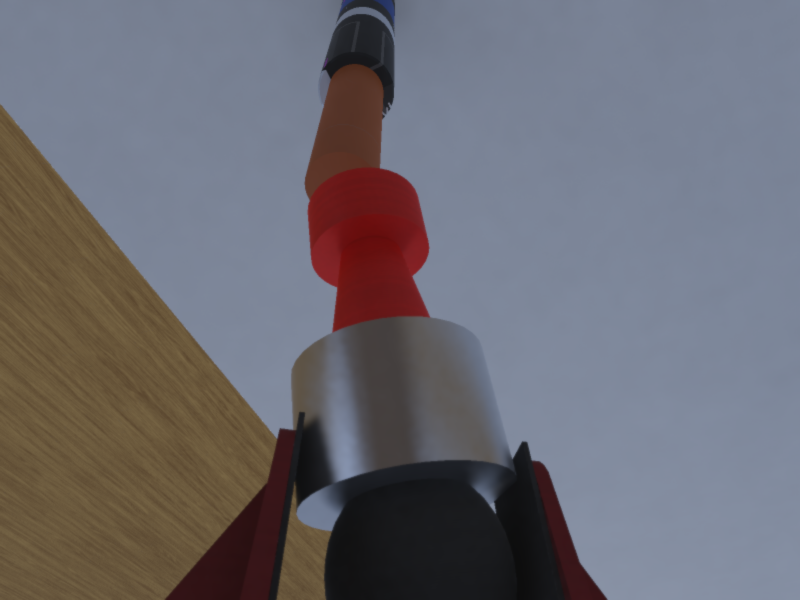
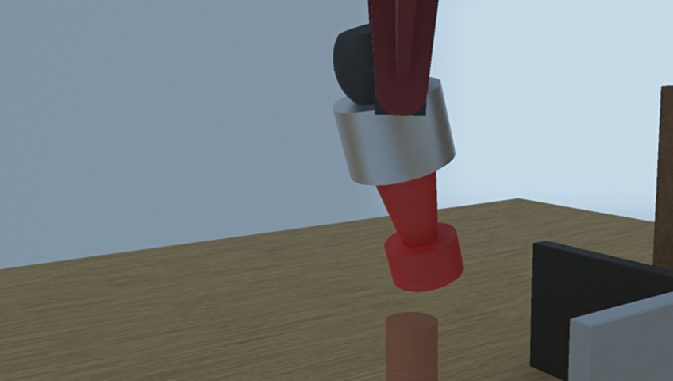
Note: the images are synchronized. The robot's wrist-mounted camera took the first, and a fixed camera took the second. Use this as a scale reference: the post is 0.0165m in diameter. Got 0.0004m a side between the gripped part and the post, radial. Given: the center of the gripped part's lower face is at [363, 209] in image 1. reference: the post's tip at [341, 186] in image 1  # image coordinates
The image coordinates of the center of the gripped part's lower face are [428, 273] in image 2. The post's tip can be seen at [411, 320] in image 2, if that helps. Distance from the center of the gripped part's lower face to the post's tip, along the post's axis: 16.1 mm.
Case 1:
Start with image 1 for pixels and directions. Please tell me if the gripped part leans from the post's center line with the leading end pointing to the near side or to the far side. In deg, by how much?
14° to the near side
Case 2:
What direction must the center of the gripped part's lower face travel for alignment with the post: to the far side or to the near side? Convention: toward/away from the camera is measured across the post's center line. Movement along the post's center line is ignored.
Far side
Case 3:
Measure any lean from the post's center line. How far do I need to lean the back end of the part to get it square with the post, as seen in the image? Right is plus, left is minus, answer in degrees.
-10°
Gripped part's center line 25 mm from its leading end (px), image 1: [379, 314]
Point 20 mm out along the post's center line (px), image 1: [334, 236]
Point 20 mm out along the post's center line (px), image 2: [411, 257]
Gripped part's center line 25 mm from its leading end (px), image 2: [410, 198]
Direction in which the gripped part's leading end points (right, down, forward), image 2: [0.25, 0.91, 0.33]
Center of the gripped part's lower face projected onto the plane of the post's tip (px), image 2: [428, 325]
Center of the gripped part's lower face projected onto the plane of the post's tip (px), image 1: [366, 171]
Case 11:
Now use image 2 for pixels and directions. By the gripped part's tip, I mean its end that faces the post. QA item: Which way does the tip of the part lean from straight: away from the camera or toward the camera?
The tip leans 12° away from the camera.
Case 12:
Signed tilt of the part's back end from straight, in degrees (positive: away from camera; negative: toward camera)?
-12°
